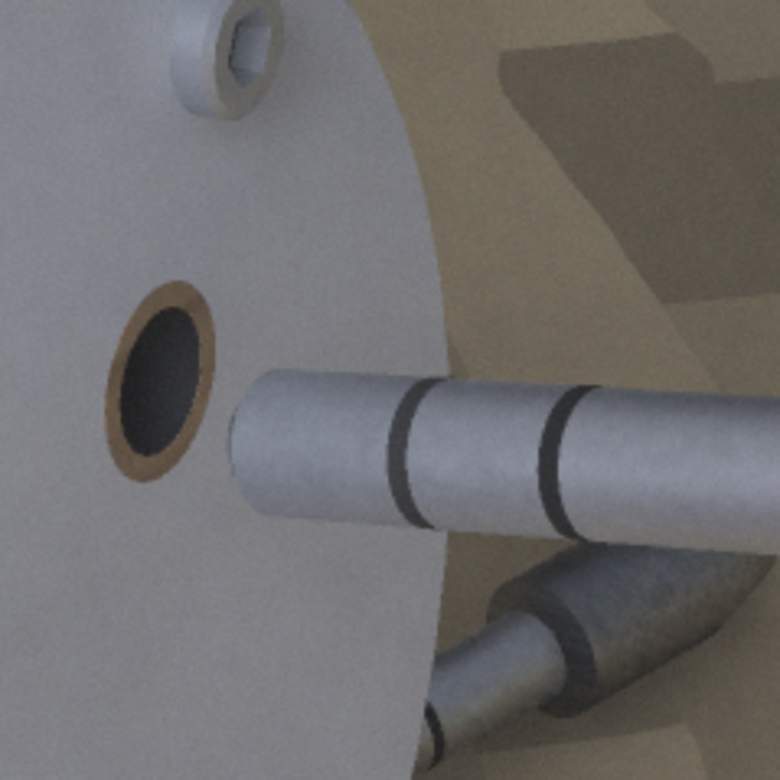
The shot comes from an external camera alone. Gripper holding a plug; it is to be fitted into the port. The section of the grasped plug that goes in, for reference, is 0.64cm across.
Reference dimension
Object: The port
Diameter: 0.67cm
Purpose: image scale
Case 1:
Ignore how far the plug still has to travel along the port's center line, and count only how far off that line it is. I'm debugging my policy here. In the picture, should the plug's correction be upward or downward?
Upward

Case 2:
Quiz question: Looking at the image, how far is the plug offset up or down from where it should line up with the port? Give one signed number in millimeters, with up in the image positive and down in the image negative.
-1.5 mm

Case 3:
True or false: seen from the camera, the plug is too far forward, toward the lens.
True

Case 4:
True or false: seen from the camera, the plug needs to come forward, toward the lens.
False

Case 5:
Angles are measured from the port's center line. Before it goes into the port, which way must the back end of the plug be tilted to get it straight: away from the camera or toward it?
The back end must be tilted 8° away from the camera.

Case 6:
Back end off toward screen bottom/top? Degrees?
Toward screen top, 8°

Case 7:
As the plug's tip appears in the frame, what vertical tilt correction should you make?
Tip tilted up

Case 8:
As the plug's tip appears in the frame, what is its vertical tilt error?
Tip tilted down
